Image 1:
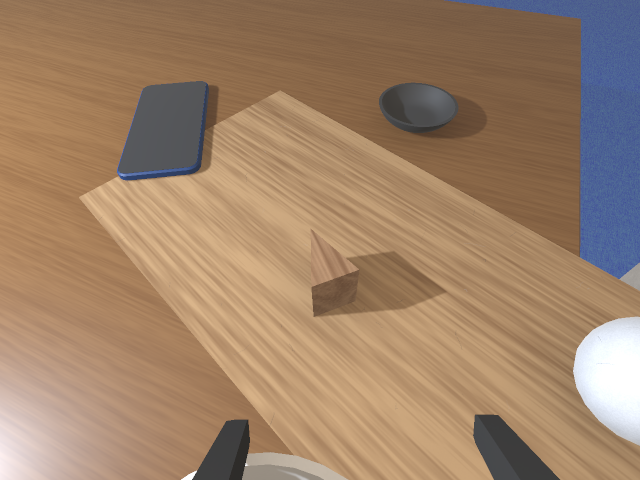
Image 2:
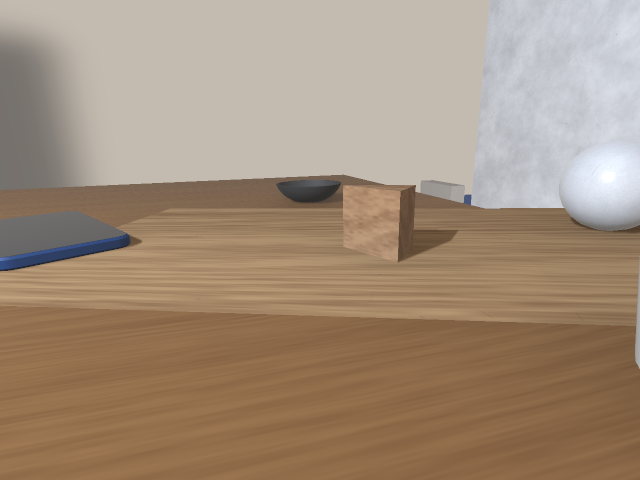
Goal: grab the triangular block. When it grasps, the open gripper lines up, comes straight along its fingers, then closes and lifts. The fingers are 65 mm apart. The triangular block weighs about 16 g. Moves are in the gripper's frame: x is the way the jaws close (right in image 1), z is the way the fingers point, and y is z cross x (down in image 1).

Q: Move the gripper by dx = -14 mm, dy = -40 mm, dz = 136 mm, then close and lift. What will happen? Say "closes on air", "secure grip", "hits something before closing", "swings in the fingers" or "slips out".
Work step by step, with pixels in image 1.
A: Open fingertips: (264, 218) and (367, 216)
Their height above the table: 53 mm
Way in: clear.
Between the pads: nothing. They close 12 mm to the side of it.
Answer: closes on air
